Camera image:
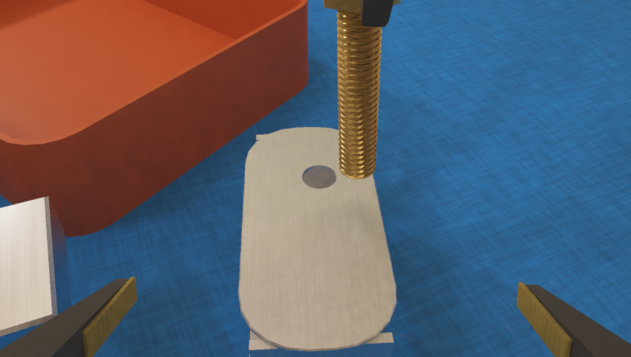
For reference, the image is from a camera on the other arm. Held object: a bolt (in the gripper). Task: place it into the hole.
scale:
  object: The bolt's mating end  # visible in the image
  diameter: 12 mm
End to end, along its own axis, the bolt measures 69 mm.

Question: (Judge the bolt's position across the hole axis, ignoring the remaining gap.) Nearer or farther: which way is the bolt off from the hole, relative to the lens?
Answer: Nearer
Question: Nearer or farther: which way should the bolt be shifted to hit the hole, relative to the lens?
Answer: Farther
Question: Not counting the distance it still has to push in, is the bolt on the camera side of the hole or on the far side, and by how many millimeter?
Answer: On the camera side, 10.7 mm.
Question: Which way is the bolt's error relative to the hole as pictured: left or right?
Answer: Right
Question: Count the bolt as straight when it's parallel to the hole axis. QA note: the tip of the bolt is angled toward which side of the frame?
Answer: Right
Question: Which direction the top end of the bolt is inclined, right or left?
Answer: It is inclined to the left.
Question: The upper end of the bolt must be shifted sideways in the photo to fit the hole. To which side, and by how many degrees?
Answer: Right, 3°
